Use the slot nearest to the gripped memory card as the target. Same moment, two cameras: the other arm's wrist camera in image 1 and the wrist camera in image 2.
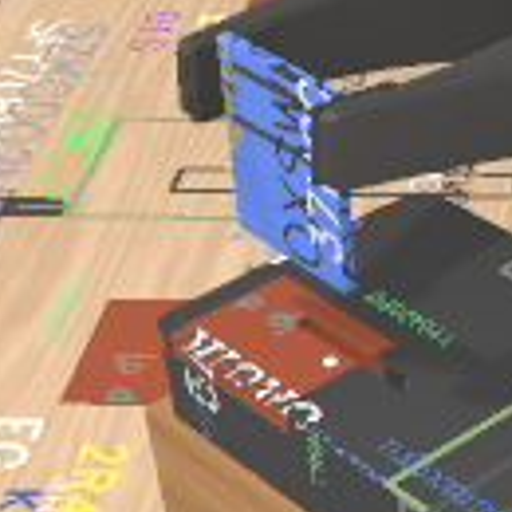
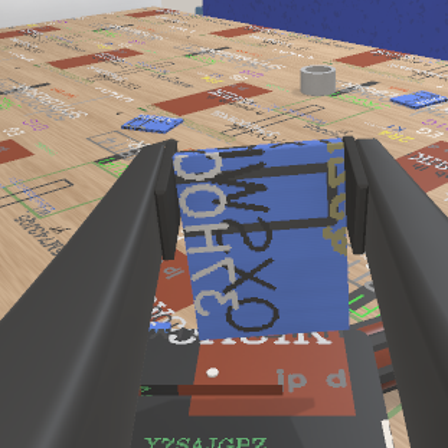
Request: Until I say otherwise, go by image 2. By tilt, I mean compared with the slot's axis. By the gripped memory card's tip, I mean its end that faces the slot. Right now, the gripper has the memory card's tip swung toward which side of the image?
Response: Right
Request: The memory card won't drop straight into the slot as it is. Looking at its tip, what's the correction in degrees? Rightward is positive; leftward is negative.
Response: -3.3°
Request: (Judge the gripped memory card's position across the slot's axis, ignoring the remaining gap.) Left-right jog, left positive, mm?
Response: 10.9 mm
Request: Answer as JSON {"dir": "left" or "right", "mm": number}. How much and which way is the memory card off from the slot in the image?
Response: {"dir": "right", "mm": 10.9}
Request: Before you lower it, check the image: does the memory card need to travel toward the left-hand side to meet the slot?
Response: Yes
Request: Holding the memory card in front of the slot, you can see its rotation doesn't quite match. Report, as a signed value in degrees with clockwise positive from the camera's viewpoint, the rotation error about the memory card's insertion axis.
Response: -1.9 degrees
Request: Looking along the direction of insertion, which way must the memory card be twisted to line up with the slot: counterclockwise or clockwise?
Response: clockwise
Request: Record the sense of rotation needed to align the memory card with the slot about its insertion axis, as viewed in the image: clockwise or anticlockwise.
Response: clockwise
